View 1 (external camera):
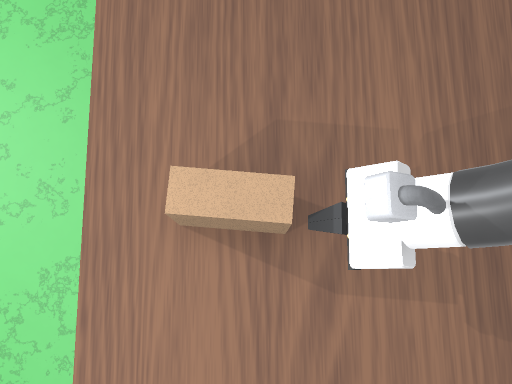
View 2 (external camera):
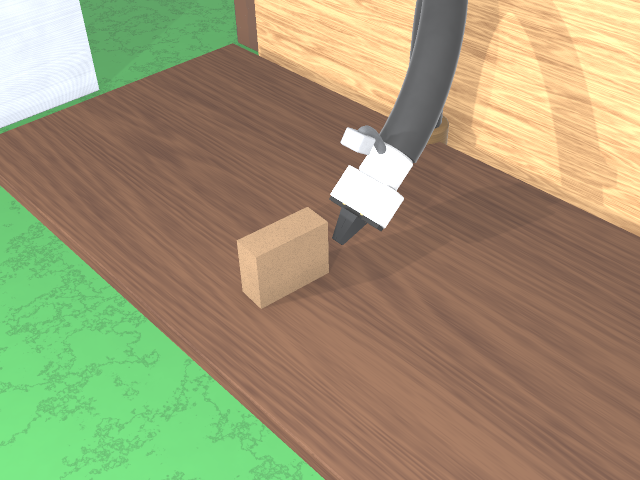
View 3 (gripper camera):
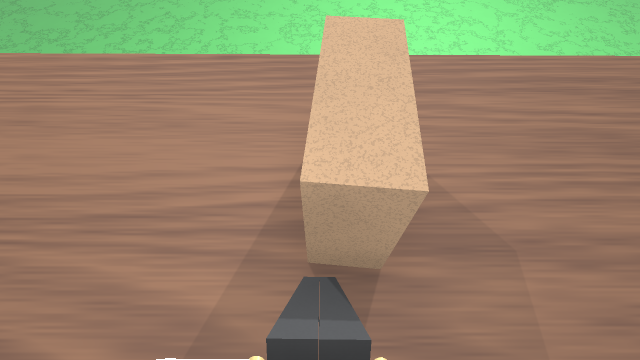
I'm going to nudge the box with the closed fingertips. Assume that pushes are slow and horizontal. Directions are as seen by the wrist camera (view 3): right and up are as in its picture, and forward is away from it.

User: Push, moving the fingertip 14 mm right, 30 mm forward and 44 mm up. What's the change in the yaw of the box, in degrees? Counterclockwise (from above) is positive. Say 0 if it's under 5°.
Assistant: 0

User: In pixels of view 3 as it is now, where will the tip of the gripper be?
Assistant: (344, 189)
